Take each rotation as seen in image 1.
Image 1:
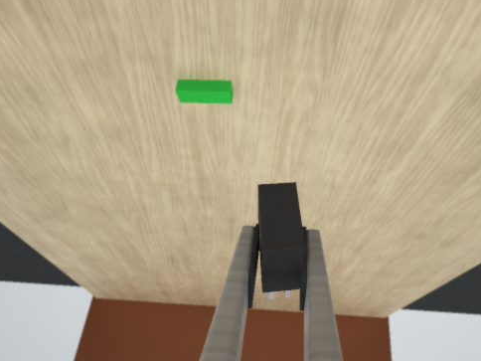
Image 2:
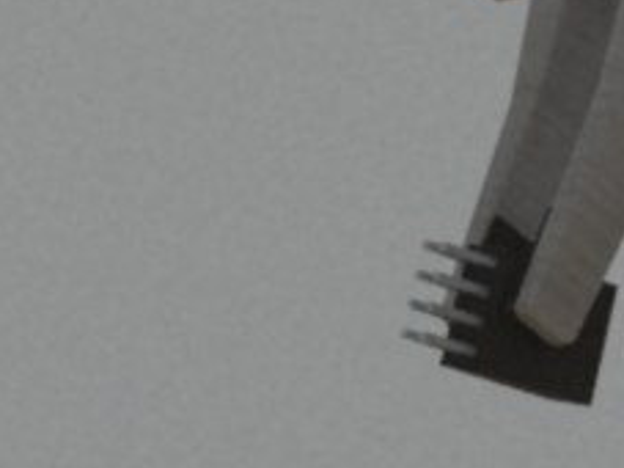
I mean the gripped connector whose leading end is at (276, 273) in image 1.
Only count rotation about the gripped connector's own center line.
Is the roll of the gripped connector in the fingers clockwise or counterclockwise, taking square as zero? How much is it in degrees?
9 degrees counterclockwise

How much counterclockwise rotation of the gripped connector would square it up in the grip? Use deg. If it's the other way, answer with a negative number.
-9

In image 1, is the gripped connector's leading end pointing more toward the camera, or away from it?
away
